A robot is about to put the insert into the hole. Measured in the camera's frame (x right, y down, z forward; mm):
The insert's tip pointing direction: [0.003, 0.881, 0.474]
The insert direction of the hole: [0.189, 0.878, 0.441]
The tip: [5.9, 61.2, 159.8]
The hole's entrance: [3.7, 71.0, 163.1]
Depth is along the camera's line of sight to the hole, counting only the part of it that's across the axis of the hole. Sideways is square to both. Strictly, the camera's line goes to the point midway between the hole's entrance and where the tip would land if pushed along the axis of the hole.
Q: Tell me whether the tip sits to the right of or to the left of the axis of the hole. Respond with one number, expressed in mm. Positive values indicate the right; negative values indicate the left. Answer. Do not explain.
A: 4.3

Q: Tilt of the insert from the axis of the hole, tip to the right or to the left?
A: left

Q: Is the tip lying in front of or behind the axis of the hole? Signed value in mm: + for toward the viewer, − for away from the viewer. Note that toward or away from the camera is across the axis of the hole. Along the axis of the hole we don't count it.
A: -0.7

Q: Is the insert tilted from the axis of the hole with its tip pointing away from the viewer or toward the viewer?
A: away
